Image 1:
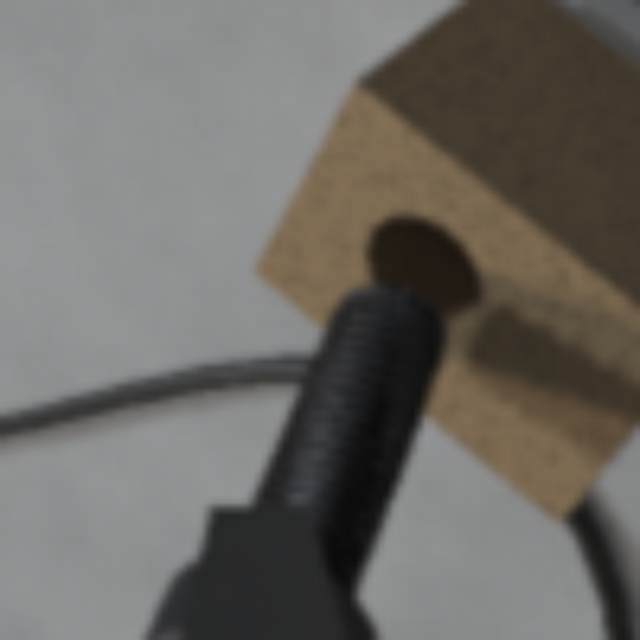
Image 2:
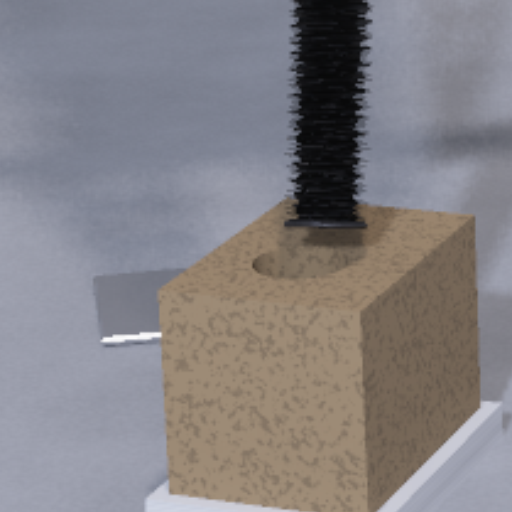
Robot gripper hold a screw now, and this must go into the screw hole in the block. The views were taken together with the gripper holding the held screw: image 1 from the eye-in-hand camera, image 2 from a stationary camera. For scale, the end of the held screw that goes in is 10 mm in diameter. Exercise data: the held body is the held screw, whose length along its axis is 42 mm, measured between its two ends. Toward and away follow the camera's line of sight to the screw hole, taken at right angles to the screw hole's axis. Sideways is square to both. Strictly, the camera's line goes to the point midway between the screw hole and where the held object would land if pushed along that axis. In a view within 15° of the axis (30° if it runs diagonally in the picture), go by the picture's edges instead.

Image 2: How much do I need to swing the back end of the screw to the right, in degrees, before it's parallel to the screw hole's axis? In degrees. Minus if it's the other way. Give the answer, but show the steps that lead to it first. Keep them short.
Tip at (325, 228)
20 mm back along its center line: (330, 53)
If it were straight, that would be at (318, 59)
The difference has a component of 12.8 px to the right
At about 8.77 px/mm, that's 12.8 / 8.77 = 1.5 mm
Its back end leans asin(1.5 / 20) = 4° that way, so its tip points to the left
Answer: -4
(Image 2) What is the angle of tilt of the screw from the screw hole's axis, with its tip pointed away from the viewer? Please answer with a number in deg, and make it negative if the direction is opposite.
-19
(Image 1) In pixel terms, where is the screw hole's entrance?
(423, 274)
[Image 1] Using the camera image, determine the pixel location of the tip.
(391, 327)
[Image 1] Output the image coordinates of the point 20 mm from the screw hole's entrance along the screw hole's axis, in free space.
(281, 401)
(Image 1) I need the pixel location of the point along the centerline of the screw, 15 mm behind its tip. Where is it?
(342, 451)
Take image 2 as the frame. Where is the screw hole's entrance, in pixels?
(300, 262)
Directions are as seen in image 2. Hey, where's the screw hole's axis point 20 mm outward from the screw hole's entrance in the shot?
(293, 94)
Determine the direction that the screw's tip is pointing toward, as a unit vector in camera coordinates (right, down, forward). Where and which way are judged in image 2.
[-0.02, 0.99, -0.11]
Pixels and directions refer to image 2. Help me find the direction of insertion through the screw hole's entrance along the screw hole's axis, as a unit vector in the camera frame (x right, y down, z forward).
[0.03, 0.98, 0.22]
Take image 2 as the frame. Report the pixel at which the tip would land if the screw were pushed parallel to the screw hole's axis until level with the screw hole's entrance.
(326, 262)
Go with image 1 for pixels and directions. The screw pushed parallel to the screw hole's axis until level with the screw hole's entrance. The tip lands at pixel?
(418, 302)
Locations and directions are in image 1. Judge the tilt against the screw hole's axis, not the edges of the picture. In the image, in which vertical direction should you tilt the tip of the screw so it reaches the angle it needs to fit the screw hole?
Down
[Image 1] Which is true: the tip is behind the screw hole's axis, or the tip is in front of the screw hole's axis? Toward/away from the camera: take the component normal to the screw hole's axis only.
behind
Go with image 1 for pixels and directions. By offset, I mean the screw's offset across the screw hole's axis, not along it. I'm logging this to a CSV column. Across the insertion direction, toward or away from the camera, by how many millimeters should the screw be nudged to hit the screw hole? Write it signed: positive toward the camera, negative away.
2.7
